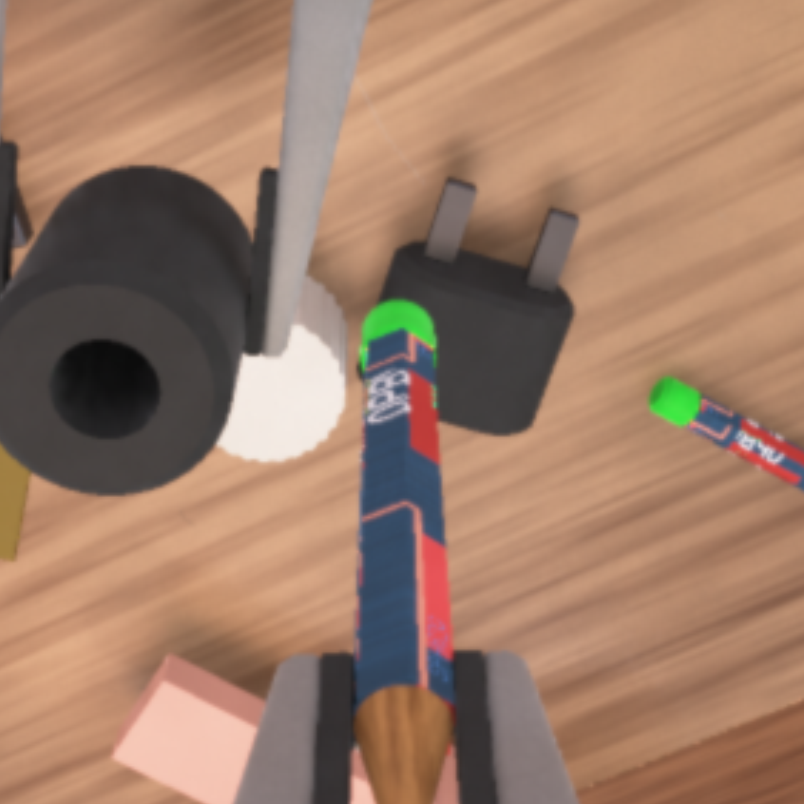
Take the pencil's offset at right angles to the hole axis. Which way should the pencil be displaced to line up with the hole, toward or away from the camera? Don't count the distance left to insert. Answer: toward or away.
away

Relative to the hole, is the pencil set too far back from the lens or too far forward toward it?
Too far forward toward the lens, 17.7 mm.

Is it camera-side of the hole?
Yes.

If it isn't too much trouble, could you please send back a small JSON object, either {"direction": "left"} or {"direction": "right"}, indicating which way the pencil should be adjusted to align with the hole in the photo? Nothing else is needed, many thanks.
{"direction": "left"}

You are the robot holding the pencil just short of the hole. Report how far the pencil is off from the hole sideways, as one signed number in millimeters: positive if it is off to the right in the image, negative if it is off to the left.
+33.9 mm
